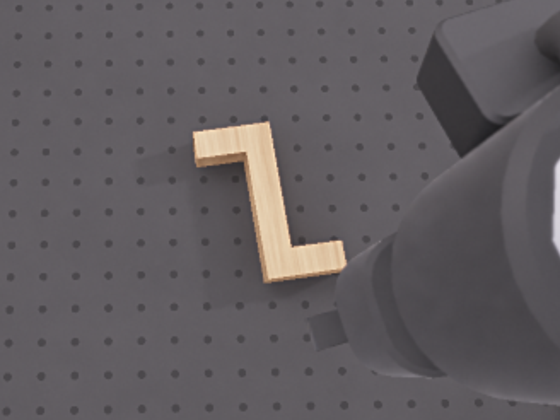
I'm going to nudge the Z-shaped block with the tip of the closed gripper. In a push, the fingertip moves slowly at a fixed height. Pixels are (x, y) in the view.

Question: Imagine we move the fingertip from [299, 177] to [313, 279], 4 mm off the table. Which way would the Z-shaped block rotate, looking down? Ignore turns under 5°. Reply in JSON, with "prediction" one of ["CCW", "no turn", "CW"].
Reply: {"prediction": "CW"}
